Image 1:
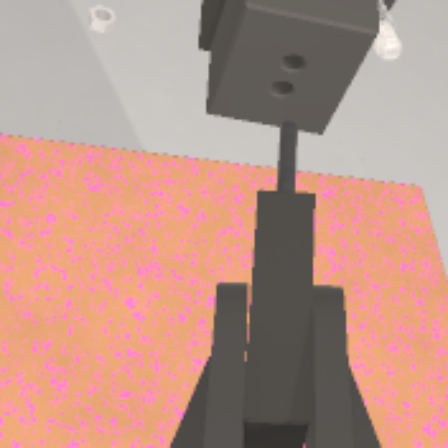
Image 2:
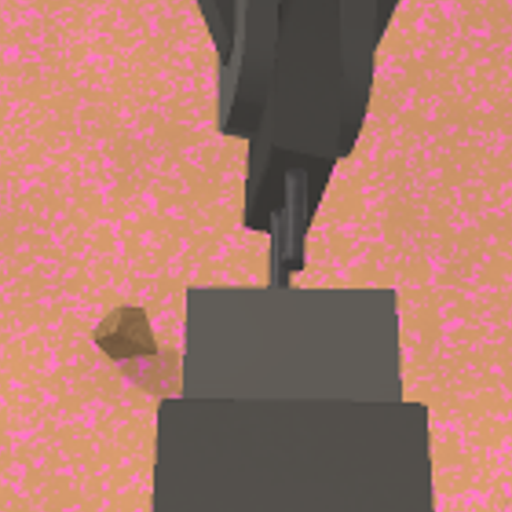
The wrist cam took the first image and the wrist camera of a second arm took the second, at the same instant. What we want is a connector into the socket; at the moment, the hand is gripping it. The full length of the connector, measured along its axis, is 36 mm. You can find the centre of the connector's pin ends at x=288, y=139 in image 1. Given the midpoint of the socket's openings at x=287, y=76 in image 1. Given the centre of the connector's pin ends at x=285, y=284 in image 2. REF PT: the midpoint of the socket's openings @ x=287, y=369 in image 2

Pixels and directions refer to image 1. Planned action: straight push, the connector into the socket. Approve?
No. Roll the connector 14° clockwise, as seen from its rear end. Then slide it straight in.
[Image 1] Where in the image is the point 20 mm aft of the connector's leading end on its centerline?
x=280, y=292
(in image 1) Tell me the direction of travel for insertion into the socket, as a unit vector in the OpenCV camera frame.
[0.02, -0.84, 0.54]
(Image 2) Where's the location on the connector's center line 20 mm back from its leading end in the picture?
x=291, y=125
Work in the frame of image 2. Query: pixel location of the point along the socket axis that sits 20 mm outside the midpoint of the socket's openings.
x=287, y=196
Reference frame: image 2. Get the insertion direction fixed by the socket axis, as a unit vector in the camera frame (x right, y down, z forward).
[-0.01, 0.85, -0.53]
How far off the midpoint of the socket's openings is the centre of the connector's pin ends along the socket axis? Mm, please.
9.4 mm
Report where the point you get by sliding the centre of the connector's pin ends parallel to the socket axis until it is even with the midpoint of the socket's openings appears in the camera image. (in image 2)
x=285, y=369
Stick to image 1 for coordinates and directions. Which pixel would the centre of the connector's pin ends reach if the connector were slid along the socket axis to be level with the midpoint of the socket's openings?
x=288, y=77
